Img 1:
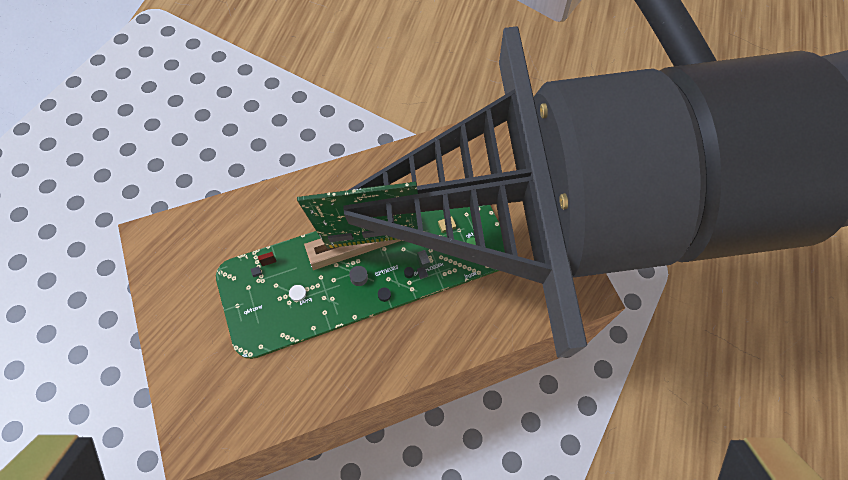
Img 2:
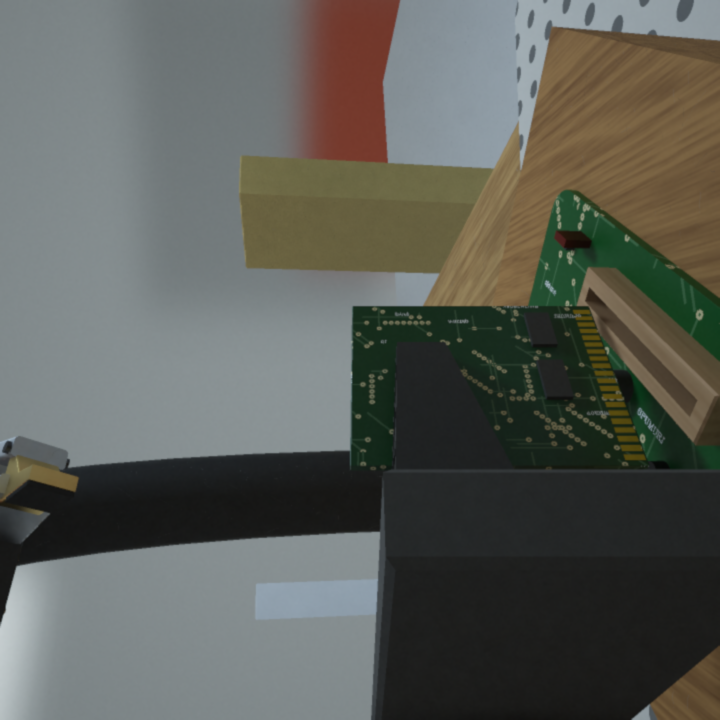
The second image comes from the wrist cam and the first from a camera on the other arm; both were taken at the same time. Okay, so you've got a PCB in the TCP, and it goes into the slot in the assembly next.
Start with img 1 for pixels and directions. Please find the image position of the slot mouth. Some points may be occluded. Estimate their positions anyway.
x=362, y=235

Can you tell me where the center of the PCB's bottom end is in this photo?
x=375, y=240

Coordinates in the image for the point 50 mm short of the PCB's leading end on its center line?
x=357, y=193

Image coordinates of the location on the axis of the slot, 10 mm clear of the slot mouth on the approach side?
x=361, y=225

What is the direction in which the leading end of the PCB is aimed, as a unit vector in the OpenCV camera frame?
[0.04, 0.32, 0.95]

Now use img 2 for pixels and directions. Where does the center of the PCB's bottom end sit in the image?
x=615, y=379

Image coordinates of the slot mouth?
x=632, y=342

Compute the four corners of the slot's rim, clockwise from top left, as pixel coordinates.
x=589, y=286, x=697, y=400, x=689, y=417, x=584, y=301

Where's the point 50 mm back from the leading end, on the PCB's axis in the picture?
x=362, y=379

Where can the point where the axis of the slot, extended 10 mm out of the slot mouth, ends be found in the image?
x=584, y=342

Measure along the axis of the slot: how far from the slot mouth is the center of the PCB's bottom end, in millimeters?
3.6 mm

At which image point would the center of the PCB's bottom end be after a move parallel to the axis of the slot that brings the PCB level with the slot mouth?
x=632, y=379

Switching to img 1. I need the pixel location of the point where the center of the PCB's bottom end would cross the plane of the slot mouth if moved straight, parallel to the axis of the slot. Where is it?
x=375, y=244

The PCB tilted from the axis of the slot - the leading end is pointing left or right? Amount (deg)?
Right, 5°

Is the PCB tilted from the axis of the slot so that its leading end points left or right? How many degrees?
Right, 5°

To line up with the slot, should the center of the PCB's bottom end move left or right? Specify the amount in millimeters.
Left, 5.1 mm

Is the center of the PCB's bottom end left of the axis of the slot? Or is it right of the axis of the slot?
Right

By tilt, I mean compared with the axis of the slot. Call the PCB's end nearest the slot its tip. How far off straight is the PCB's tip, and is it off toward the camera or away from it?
6°, away from the camera

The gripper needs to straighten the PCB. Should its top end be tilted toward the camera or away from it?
away

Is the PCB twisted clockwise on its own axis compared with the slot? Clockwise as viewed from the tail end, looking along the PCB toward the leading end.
Yes

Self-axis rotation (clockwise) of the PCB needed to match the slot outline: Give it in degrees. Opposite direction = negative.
-14

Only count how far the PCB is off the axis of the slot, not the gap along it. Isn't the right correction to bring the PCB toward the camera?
No
